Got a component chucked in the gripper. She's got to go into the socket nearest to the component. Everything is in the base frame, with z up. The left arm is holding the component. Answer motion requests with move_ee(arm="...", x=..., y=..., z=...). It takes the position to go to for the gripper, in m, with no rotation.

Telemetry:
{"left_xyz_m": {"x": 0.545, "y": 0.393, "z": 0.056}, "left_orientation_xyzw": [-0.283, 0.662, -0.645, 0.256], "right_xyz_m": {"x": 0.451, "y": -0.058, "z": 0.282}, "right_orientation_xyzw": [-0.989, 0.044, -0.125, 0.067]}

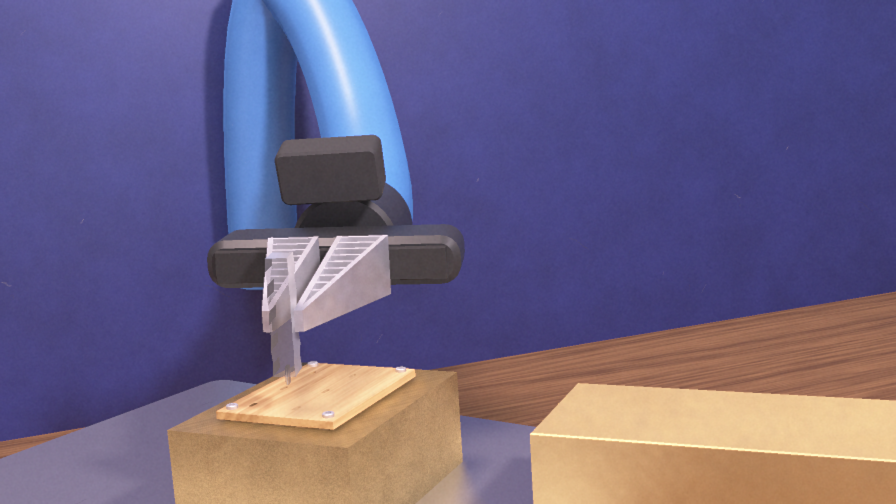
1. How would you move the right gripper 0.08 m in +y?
move_ee(arm="right", x=0.451, y=0.022, z=0.282)
